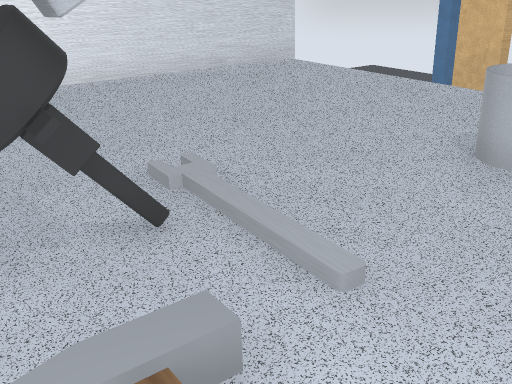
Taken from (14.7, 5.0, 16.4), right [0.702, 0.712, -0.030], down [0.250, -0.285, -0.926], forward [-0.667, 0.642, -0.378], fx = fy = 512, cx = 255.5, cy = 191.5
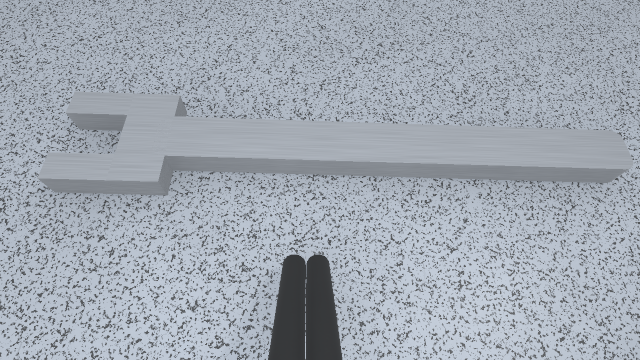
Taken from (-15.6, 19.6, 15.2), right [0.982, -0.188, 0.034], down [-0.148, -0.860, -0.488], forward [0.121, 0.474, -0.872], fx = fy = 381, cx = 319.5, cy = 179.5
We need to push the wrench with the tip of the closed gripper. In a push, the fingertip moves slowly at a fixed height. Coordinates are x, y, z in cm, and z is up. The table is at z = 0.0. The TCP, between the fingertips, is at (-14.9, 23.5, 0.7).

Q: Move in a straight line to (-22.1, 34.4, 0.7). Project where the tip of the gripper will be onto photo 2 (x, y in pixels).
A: (125, 84)

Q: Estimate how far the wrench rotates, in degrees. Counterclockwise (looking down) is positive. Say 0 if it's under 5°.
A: -21
